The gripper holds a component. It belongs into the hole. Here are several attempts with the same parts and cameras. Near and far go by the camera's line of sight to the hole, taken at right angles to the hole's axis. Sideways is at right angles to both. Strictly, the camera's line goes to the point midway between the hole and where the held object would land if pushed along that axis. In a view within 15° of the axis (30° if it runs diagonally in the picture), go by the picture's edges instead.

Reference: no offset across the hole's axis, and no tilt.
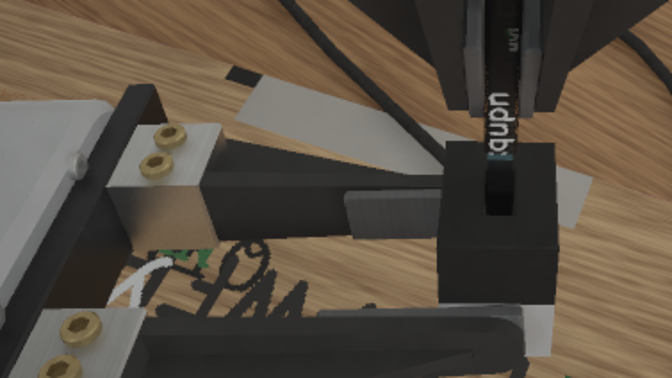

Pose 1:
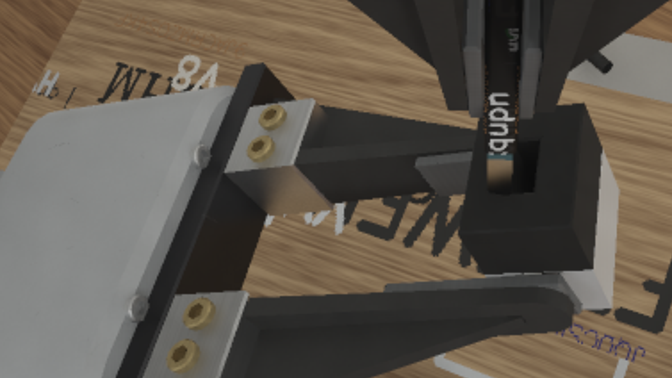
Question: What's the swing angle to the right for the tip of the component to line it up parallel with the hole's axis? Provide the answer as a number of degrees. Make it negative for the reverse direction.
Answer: +21.2
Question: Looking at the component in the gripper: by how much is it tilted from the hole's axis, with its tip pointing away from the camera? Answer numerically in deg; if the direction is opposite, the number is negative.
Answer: -2.8
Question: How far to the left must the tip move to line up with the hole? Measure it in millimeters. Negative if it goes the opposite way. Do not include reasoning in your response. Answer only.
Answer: -4.1
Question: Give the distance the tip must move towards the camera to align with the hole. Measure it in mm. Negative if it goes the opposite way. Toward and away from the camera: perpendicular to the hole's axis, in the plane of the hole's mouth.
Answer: -1.0
